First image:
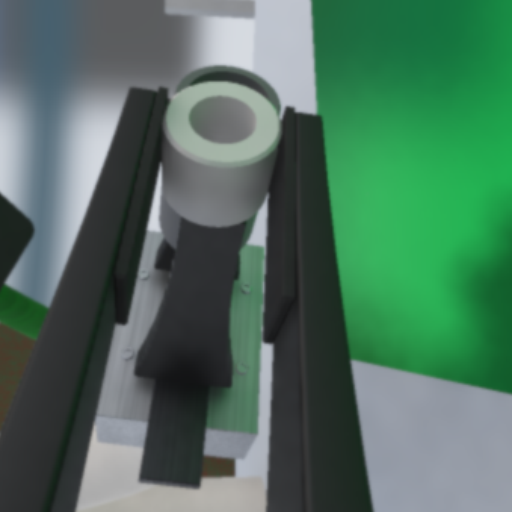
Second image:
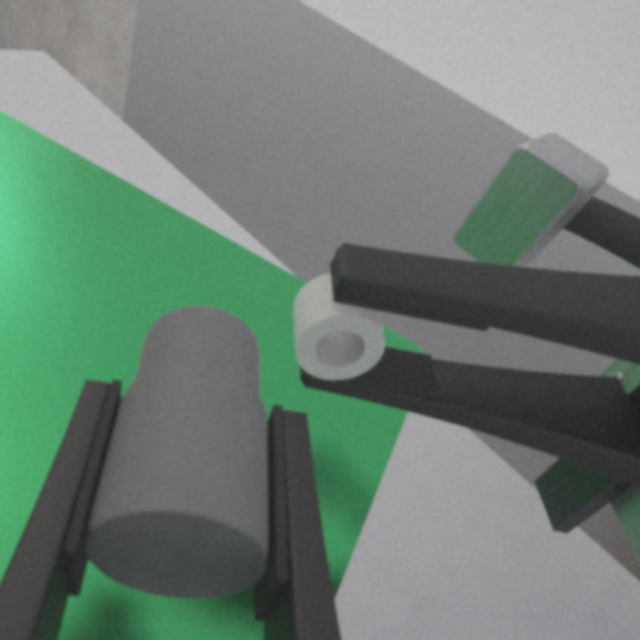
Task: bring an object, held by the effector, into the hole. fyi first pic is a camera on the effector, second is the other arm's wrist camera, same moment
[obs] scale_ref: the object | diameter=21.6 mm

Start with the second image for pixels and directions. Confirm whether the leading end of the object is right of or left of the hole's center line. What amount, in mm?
33.1 mm right

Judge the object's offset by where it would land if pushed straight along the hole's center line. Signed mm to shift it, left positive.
33.1 mm

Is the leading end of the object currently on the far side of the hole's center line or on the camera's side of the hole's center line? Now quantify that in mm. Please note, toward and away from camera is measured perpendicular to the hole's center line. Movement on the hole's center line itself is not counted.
7.3 mm to the far side

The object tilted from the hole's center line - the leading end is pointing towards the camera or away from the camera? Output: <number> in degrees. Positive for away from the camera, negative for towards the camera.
2
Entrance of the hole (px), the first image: (228, 99)
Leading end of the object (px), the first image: (215, 181)
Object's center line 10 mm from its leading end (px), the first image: (219, 148)
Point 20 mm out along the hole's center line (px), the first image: (239, 36)
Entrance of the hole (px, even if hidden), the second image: (201, 353)
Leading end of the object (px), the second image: (339, 349)
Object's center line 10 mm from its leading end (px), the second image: (336, 323)
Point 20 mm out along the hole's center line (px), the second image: (207, 303)
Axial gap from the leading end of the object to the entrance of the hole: 8.3 mm
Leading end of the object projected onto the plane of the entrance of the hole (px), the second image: (342, 372)
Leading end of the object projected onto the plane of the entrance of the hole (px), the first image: (210, 206)
